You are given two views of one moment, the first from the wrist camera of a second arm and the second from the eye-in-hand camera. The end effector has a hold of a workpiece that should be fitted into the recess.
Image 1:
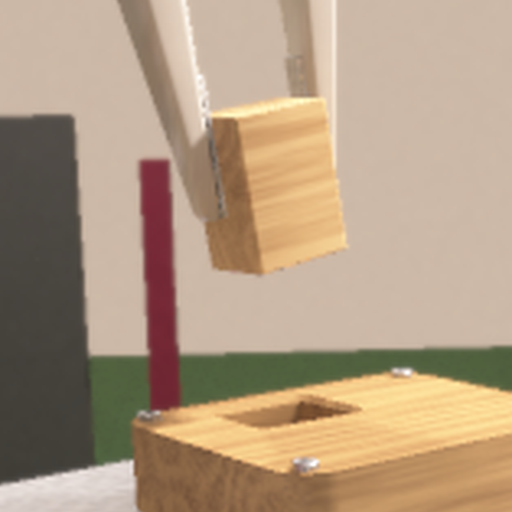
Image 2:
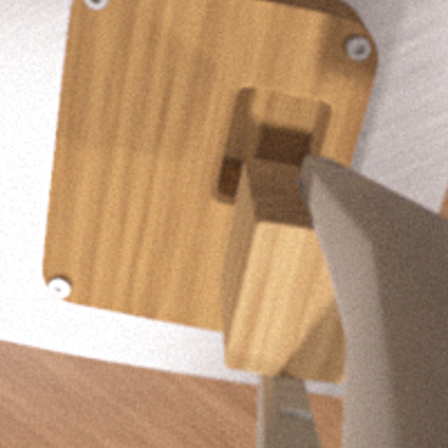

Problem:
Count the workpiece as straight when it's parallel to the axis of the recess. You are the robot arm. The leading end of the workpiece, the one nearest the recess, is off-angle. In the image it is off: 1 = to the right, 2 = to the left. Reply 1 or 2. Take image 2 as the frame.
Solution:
2

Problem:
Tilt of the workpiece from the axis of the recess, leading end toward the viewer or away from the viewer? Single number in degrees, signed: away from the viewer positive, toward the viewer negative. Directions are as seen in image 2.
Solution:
9

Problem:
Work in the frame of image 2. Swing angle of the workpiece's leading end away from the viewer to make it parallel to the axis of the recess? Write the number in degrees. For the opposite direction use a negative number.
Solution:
-9

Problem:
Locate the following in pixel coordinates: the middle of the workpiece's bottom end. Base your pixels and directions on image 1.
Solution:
x=279, y=258

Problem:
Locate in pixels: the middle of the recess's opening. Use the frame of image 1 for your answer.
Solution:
x=284, y=410

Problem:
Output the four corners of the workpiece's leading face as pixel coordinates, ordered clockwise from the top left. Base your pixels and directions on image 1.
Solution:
x=210, y=269, x=297, y=243, x=349, y=248, x=260, y=275

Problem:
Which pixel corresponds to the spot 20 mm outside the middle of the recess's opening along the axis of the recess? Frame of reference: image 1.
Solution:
x=282, y=321

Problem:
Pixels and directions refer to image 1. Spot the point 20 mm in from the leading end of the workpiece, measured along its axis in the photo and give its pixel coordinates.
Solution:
x=264, y=166

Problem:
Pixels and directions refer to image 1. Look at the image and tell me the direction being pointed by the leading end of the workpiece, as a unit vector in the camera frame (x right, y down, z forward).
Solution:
[0.14, 0.93, 0.35]

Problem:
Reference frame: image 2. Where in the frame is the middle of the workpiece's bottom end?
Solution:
x=281, y=228

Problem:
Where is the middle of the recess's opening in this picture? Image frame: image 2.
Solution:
x=273, y=152

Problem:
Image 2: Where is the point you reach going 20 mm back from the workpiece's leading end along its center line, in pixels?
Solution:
x=293, y=273

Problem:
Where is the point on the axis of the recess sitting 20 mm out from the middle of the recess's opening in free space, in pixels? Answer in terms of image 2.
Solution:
x=277, y=194

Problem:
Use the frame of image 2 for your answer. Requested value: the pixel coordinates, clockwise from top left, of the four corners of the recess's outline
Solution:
x=238, y=87, x=335, y=106, x=305, y=213, x=214, y=196

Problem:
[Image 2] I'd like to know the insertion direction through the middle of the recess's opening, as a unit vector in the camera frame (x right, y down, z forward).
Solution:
[0.04, -0.42, 0.91]

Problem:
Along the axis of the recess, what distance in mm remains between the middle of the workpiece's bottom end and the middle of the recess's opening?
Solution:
33.7 mm

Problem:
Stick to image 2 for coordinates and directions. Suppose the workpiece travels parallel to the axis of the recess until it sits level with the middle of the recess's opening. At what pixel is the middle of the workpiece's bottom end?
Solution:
x=273, y=151

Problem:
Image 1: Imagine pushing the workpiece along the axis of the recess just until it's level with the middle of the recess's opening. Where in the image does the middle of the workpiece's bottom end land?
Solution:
x=283, y=410

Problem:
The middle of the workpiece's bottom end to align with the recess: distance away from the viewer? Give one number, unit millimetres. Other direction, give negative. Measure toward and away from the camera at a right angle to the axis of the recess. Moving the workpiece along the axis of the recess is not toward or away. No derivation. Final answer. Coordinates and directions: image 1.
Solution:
0.2
